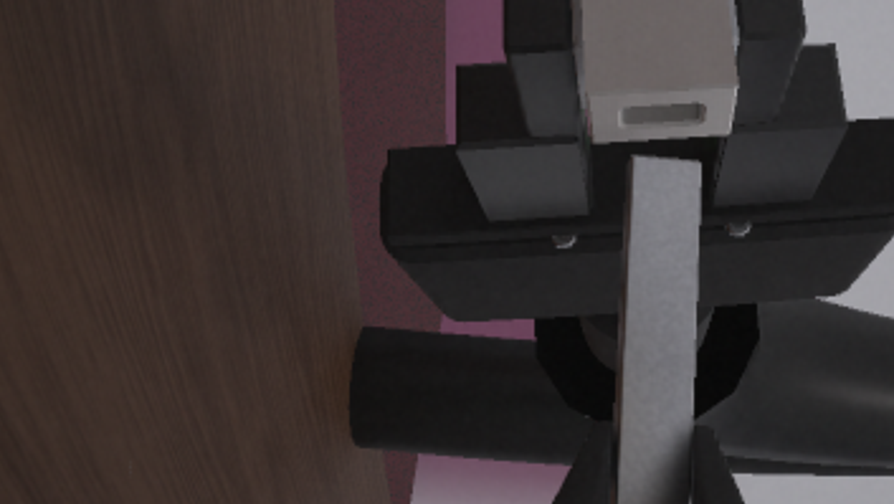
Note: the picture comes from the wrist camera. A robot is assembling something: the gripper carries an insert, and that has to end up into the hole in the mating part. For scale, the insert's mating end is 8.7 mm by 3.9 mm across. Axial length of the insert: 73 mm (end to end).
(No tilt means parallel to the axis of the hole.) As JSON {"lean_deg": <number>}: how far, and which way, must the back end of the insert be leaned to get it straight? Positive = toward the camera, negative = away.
{"lean_deg": 6.4}
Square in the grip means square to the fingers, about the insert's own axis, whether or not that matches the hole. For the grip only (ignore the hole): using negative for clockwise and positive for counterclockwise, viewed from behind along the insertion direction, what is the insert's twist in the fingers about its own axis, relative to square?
-11.8°
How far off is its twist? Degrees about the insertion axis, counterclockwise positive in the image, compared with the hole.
-11.8
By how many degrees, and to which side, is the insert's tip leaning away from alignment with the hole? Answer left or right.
7.1 degrees, right
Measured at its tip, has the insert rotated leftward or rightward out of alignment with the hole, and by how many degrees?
Rightward, 7.1°
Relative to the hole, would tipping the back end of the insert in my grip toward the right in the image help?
Yes
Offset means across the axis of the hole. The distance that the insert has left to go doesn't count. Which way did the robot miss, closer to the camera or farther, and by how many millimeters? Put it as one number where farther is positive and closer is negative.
+2 mm
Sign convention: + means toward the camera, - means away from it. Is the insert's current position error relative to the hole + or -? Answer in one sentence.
The error is -.
